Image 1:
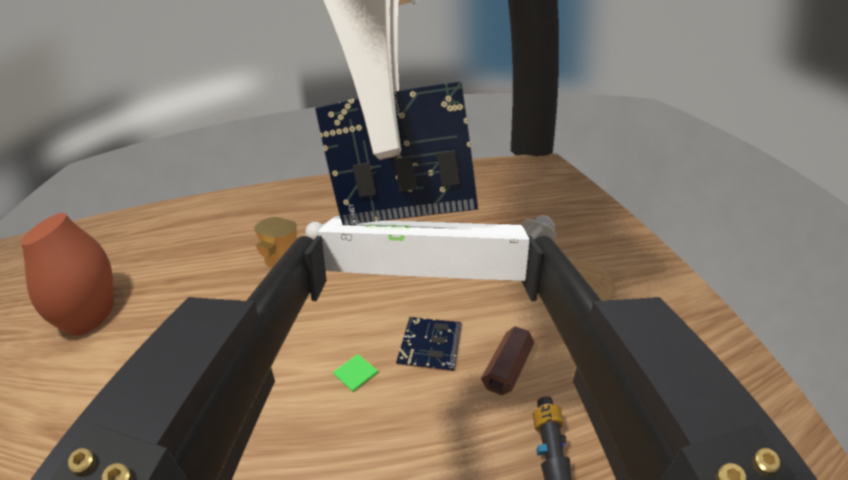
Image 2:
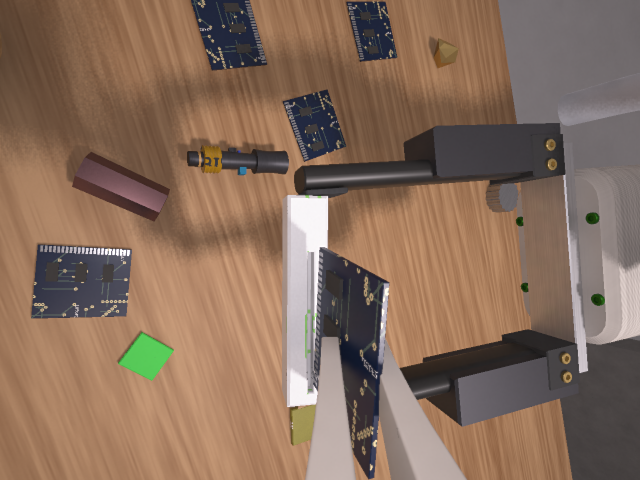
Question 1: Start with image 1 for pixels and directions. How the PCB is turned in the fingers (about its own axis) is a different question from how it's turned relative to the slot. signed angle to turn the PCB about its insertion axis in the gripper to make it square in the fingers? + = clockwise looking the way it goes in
-3°

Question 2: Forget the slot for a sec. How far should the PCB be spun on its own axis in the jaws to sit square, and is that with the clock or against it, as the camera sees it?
3 degrees against the clock

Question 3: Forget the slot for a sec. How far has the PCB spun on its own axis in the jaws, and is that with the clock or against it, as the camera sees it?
3 degrees with the clock

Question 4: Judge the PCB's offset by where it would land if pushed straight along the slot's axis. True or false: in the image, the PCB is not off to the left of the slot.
True

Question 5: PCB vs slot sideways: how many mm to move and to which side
2 mm, left

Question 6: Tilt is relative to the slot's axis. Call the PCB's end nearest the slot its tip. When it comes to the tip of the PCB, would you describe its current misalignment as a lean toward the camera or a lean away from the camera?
Away

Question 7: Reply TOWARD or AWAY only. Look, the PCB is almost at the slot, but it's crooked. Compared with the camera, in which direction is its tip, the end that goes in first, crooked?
AWAY

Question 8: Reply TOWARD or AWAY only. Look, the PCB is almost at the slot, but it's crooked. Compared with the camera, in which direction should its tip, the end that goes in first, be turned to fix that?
TOWARD

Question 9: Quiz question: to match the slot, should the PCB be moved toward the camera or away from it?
Away from it

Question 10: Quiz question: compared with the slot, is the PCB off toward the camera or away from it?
Toward it

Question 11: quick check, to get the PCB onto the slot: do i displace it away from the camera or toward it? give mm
away from the camera, 2 mm

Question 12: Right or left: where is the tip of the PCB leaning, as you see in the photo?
right

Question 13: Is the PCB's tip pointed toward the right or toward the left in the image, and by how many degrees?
Toward the right, 10°
